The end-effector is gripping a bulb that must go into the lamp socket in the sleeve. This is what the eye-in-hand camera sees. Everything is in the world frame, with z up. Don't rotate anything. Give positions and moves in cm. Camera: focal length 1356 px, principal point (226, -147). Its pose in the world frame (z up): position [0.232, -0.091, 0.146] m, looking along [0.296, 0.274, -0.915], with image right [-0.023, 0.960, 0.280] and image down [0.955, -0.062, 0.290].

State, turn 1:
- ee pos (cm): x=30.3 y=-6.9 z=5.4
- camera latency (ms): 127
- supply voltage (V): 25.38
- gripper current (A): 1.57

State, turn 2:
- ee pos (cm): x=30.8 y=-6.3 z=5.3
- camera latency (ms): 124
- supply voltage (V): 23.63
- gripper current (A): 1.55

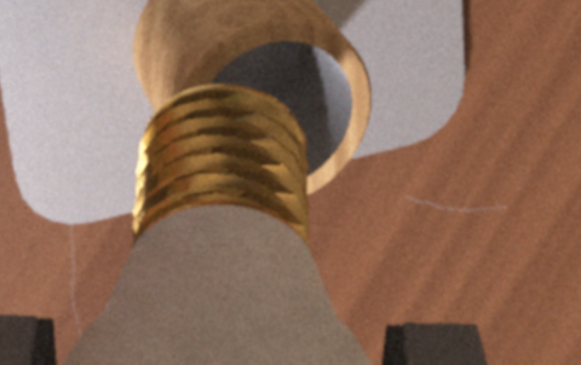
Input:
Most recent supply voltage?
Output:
23.63 V
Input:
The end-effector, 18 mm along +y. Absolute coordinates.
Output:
x=30.8 y=-4.5 z=5.3
